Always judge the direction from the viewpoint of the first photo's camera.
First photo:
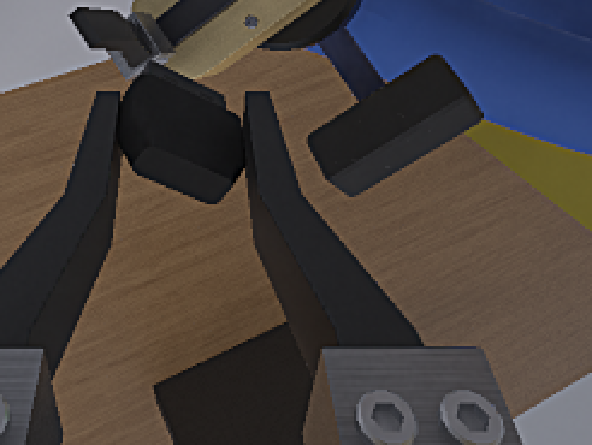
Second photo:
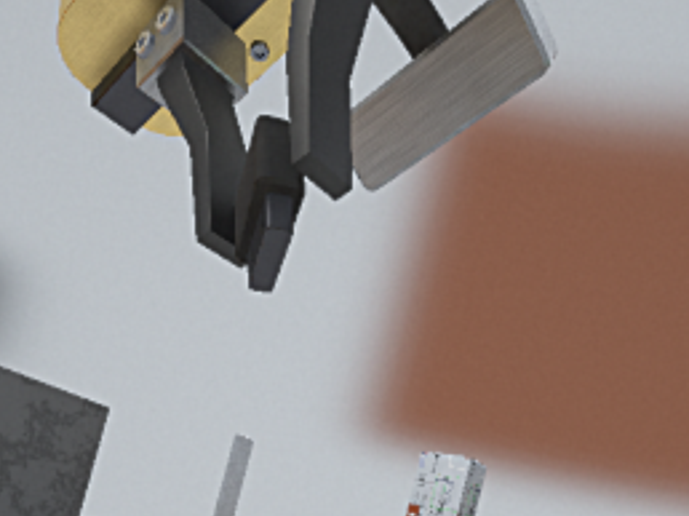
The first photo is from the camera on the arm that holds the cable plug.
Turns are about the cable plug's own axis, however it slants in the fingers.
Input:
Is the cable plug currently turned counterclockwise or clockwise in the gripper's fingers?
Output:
Clockwise
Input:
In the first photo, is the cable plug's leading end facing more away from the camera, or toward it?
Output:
Away
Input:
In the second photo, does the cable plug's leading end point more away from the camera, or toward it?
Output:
Toward
